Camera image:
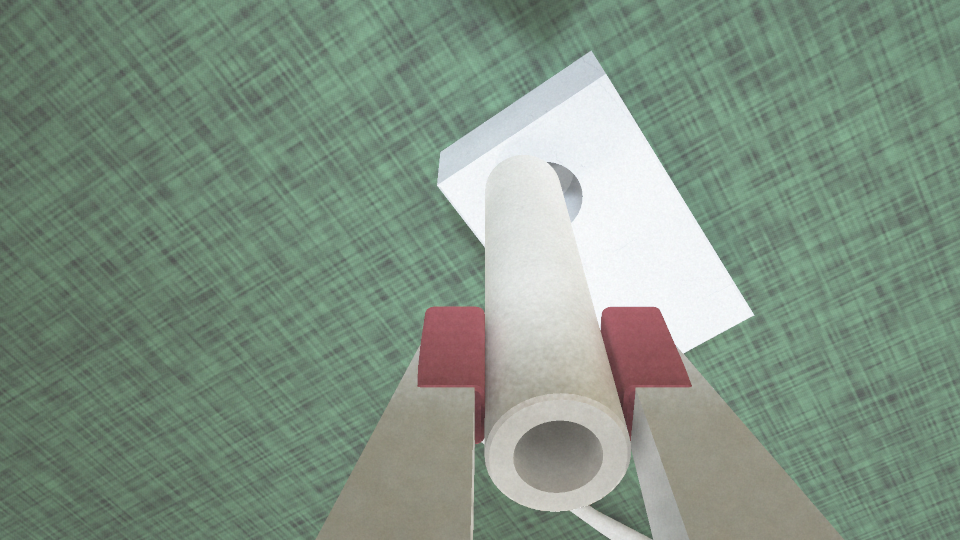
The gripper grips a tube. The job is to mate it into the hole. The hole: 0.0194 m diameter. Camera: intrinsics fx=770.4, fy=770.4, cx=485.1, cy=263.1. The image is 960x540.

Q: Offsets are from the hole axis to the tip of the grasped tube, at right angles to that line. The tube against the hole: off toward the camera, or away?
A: toward the camera
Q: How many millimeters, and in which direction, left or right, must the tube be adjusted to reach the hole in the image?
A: 4.4 mm, right
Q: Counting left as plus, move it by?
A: -4.4 mm
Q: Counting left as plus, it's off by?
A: 4.4 mm
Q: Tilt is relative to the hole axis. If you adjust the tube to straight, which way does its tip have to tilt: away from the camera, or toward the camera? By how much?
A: Toward the camera, 3 degrees
